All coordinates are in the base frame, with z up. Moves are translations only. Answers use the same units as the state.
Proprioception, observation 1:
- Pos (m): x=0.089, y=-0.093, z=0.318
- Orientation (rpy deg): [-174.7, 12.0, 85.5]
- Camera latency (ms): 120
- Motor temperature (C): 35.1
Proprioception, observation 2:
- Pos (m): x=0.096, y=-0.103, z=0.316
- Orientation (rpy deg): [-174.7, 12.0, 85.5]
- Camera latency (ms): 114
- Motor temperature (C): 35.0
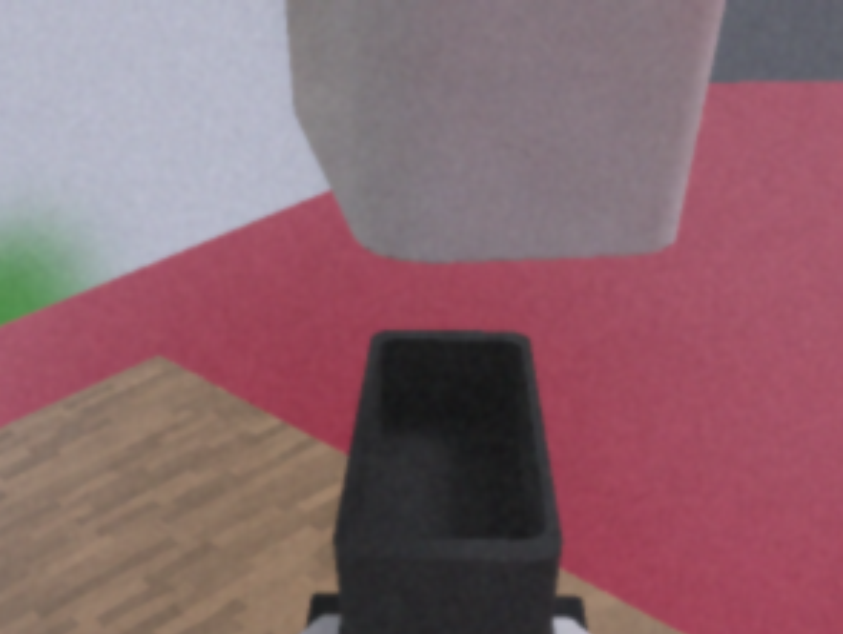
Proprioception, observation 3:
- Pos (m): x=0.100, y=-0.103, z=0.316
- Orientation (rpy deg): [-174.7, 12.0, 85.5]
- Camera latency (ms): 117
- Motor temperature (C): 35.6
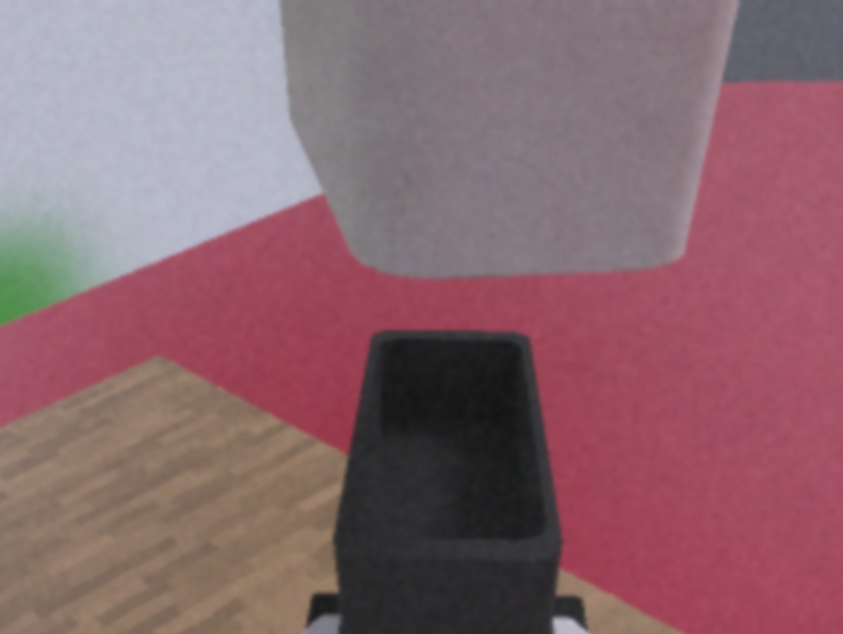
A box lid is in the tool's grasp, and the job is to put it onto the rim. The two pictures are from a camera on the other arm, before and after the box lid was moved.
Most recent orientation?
[-174.7, 12.0, 85.5]
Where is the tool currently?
x=0.100, y=-0.103, z=0.316
